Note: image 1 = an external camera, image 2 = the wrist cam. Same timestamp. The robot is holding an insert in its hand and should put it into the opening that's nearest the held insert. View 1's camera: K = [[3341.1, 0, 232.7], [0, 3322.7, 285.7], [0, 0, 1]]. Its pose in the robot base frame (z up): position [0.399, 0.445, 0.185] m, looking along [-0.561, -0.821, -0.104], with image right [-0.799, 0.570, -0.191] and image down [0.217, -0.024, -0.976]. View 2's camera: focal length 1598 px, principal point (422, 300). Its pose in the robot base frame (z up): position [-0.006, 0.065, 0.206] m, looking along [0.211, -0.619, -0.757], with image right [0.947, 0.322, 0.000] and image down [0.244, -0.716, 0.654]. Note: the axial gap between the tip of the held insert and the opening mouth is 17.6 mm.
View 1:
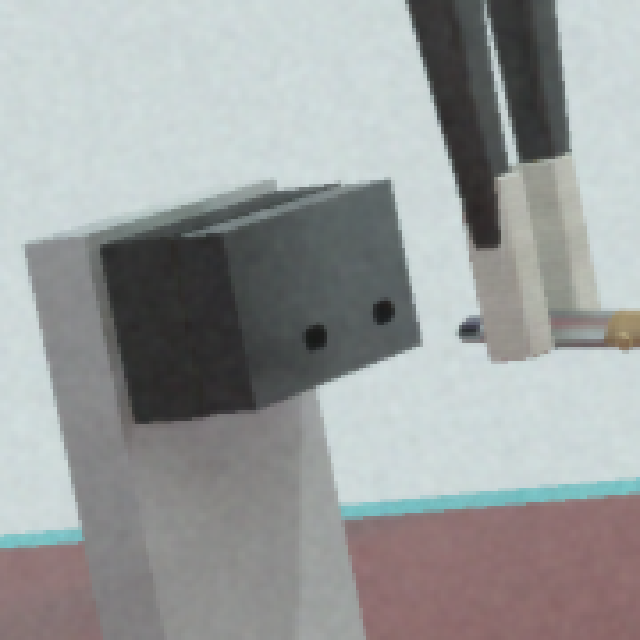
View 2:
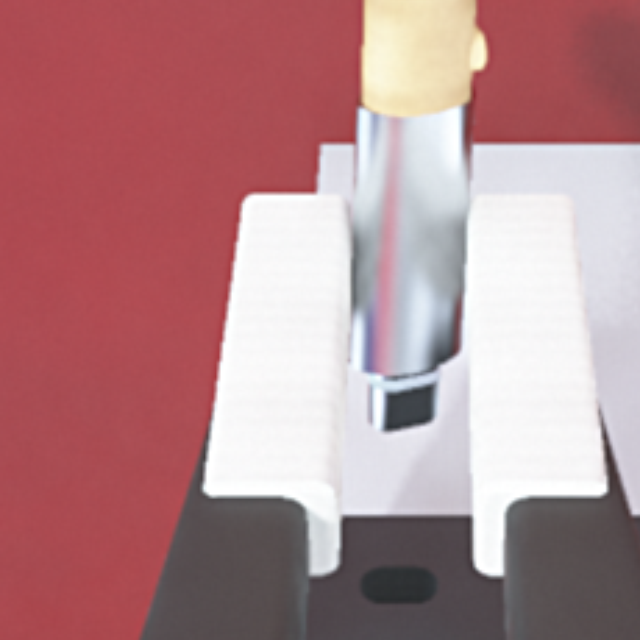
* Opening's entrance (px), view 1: (383, 311)
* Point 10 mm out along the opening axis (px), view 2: (397, 513)

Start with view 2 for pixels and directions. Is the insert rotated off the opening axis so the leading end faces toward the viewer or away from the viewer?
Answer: Toward

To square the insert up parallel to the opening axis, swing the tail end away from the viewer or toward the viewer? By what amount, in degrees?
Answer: Toward, 4.6°

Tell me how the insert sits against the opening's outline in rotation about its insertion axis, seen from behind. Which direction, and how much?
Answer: Counterclockwise, 20.8 degrees
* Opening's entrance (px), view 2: (398, 585)
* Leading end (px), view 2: (403, 416)
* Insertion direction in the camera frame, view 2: [0.00, 0.76, 0.65]
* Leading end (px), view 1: (466, 328)
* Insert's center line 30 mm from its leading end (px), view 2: (415, 121)
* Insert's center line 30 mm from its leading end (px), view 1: (607, 329)
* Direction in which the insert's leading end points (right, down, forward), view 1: [-0.79, 0.01, 0.62]

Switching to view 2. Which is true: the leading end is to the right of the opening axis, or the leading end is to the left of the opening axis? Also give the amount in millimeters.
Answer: Right, 0.6 mm

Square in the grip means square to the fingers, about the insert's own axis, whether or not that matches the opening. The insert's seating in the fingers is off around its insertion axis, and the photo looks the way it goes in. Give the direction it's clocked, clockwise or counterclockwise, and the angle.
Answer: counterclockwise, 20.9°

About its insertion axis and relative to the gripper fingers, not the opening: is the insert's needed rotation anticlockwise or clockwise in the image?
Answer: clockwise
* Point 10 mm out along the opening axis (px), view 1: (428, 307)
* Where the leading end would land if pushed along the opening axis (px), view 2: (404, 546)
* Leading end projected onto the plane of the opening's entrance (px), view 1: (386, 336)

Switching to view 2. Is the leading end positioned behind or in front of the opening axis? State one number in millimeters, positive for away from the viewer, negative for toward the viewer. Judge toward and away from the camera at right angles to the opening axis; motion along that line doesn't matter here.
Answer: 4.6

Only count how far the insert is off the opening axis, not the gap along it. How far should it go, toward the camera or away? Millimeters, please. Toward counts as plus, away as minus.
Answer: +4.6 mm

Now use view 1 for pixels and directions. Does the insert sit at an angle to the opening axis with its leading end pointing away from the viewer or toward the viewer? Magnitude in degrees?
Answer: Away, 1.6°

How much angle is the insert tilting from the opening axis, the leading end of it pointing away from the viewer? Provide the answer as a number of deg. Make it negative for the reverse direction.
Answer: 1.6

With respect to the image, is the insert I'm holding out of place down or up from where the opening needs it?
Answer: down
